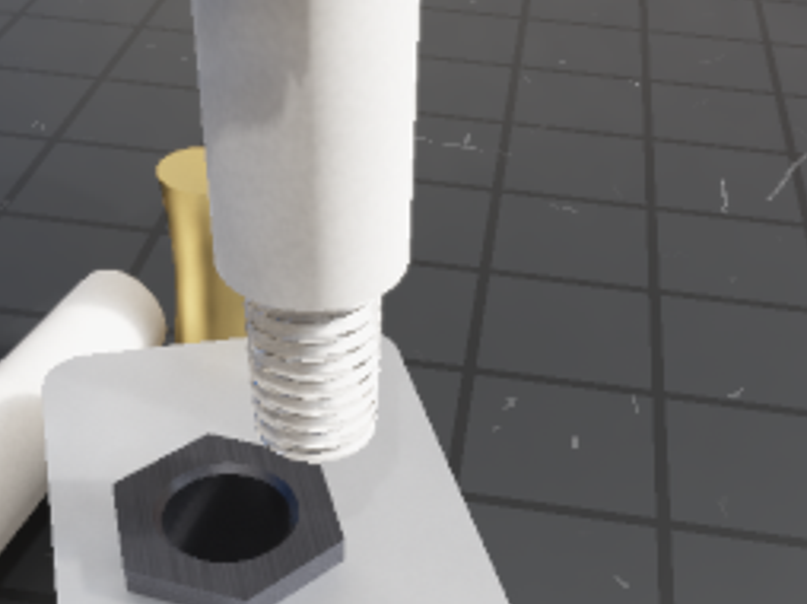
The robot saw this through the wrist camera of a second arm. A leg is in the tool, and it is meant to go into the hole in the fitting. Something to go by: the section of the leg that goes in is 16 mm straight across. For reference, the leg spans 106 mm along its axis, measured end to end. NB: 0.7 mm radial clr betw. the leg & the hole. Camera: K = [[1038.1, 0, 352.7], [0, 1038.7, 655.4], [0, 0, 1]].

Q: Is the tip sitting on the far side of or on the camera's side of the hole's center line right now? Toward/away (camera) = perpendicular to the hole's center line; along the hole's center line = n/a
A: far side

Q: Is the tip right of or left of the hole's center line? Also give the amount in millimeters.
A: 12 mm right

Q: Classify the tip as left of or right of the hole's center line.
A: right

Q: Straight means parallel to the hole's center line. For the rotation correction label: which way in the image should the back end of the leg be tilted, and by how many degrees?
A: Right, 2°

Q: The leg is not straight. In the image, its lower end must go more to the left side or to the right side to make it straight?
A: left

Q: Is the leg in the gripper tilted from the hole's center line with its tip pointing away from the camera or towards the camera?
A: away
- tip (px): (315, 423)
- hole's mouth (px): (226, 510)
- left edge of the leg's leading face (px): (258, 425)
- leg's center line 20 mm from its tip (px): (312, 283)
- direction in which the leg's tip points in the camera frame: [-0.01, 0.61, 0.79]
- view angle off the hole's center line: 47°

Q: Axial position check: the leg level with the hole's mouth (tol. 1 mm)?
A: no
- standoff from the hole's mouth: 12 mm
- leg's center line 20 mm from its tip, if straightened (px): (316, 280)
